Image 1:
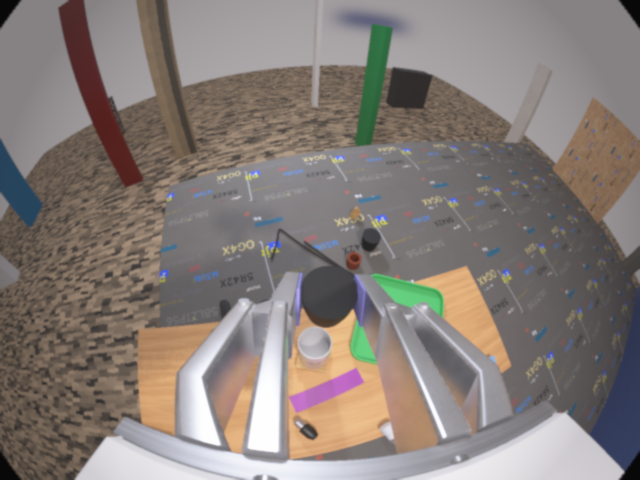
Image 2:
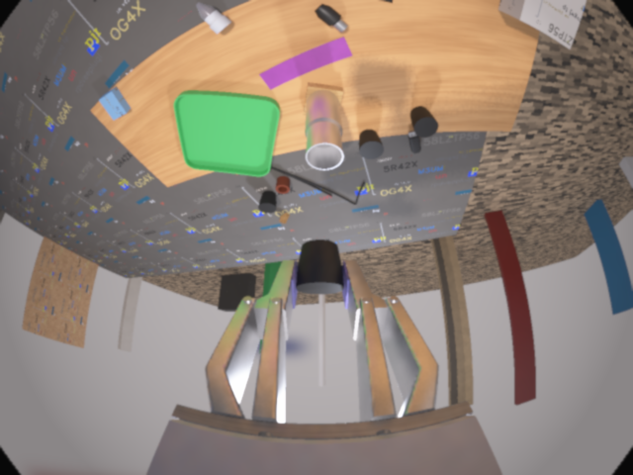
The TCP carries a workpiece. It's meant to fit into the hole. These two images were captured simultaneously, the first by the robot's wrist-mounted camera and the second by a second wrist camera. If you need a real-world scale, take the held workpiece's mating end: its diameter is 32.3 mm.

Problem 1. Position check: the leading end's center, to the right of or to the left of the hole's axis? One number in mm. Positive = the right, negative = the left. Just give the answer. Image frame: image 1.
5.2

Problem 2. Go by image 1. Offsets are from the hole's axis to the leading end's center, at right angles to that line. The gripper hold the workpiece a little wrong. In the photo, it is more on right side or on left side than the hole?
Right side

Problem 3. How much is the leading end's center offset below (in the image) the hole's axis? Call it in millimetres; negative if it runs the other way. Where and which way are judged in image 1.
-6.2

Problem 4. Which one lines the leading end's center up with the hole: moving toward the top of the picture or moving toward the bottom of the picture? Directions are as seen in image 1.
down

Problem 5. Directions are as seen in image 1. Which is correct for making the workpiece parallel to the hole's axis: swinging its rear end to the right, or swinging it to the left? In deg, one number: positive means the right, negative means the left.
0
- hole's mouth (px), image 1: [315, 342]
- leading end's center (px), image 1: [325, 309]
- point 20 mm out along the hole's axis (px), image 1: [315, 338]
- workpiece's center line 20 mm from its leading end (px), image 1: [328, 298]
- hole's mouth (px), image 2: [324, 157]
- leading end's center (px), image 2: [319, 247]
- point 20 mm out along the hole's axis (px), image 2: [325, 172]
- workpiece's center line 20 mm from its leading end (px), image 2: [319, 273]
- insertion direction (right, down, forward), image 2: [0.00, -0.89, 0.45]
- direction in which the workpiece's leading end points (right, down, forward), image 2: [0.00, -0.89, 0.45]
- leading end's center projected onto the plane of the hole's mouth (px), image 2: [319, 161]
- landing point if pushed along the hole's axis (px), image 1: [320, 337]
